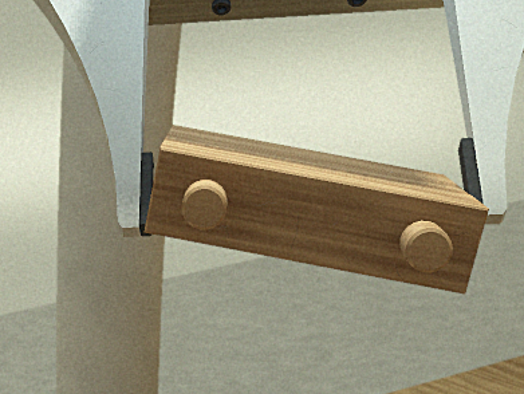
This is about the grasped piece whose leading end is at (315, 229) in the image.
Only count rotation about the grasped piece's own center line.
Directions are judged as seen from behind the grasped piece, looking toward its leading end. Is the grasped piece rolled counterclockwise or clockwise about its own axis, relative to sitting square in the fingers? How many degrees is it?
13° counterclockwise

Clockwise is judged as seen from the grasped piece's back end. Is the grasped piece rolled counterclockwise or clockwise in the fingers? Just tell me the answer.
counterclockwise

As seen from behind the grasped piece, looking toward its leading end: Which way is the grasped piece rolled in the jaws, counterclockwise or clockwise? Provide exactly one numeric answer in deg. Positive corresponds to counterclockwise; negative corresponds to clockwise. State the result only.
13

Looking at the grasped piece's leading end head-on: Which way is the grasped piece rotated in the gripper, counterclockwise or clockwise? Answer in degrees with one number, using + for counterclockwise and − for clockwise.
-13
